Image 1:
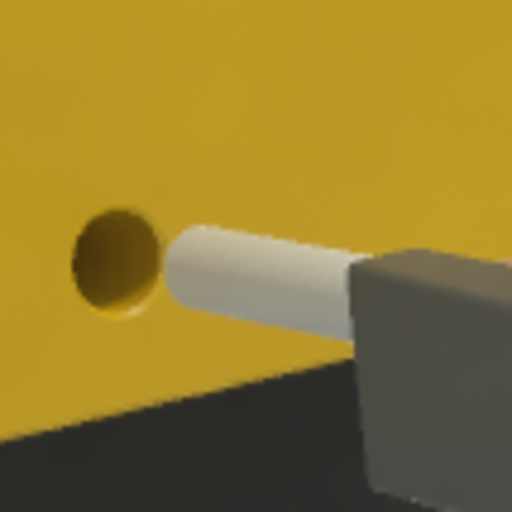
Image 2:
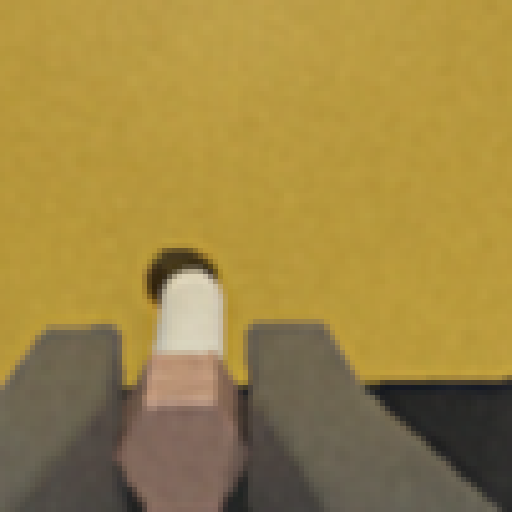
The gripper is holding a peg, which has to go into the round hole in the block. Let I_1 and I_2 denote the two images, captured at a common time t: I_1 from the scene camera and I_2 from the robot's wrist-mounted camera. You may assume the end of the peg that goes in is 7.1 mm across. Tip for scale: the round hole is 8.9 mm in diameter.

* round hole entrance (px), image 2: (181, 284)
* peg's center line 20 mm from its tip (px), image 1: (329, 292)
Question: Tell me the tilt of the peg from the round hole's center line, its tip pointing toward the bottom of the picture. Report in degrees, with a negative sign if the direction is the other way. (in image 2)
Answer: 0
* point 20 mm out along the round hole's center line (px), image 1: (245, 286)
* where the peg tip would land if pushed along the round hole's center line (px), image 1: (134, 254)
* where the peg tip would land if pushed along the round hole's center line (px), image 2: (193, 281)
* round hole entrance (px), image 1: (120, 262)
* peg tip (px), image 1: (199, 267)
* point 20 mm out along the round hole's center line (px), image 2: (178, 321)
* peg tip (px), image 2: (192, 300)
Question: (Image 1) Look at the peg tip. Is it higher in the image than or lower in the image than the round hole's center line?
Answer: higher
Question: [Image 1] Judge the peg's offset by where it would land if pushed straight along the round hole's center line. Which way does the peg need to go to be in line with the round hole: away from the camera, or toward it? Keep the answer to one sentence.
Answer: It needs to go toward the camera.
